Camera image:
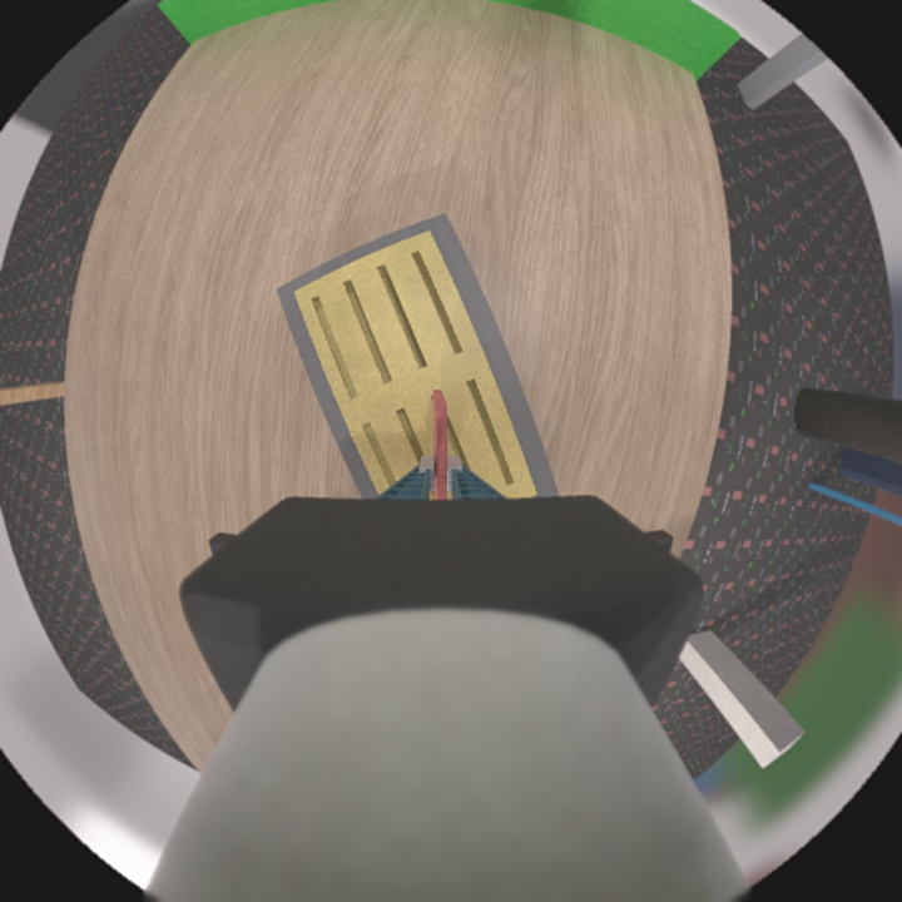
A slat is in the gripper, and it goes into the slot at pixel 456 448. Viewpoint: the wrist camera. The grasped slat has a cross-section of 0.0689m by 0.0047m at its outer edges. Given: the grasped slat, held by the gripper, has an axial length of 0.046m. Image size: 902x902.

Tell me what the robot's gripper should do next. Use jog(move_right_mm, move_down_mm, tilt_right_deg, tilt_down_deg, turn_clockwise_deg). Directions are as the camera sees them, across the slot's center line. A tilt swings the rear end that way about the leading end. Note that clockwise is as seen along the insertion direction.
jog(11.7, 1.3, -3, -7, -22)
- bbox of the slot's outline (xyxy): [430, 392, 481, 499]
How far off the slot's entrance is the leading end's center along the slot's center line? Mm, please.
Hard to tell when looking along the axis: roughly 0 to 18 mm. A side view would help.
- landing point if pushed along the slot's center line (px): [437, 446]
